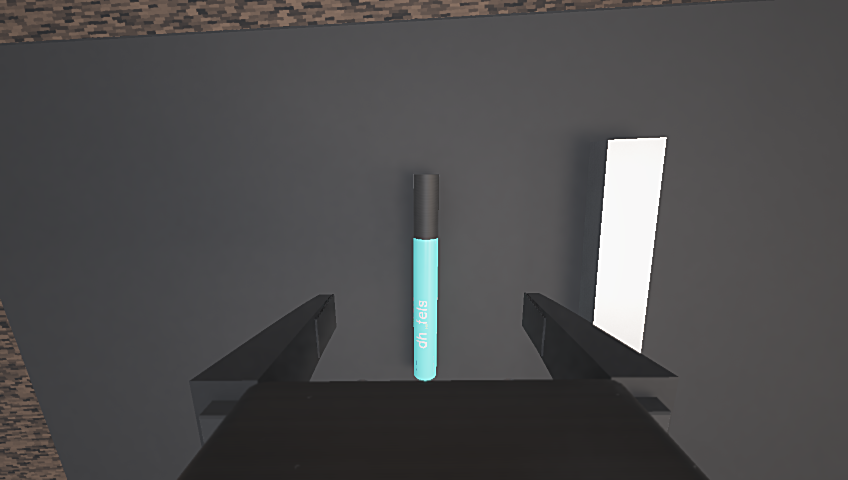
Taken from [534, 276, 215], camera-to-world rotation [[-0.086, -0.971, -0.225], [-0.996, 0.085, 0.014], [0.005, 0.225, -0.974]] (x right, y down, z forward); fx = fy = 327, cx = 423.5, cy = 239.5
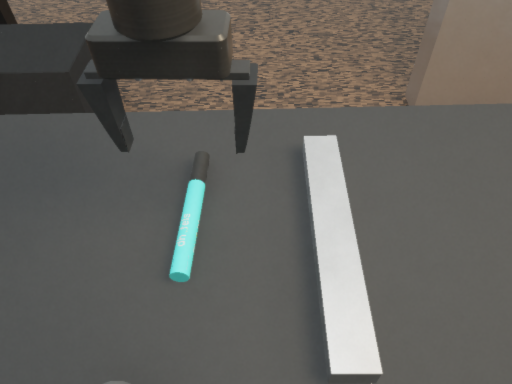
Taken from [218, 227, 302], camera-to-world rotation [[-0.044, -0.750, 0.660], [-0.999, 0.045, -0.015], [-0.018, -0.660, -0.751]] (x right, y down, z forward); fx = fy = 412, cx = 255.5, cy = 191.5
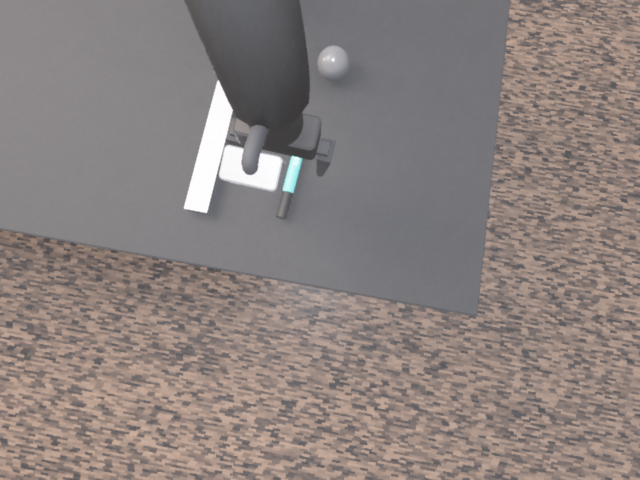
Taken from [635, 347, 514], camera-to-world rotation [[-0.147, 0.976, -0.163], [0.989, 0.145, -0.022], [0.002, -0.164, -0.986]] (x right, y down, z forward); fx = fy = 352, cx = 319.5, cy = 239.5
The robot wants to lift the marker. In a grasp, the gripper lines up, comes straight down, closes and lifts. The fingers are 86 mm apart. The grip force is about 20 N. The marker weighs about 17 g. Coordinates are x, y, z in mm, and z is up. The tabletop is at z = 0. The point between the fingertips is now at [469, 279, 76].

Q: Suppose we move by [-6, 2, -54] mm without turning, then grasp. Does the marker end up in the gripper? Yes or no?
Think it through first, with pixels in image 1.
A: Open fingertips: [356, 282] and [493, 281]
Their height above the table: 22 mm
Way in: clear.
Between the pads: nothing. They close 6 mm short of it.
Answer: No

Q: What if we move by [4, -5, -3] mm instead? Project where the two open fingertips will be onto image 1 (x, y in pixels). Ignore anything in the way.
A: [347, 298] and [531, 296]

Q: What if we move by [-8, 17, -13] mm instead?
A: [312, 315] and [482, 314]

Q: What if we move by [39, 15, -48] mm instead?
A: [321, 214] and [471, 213]

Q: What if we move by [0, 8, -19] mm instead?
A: [330, 295] and [496, 294]
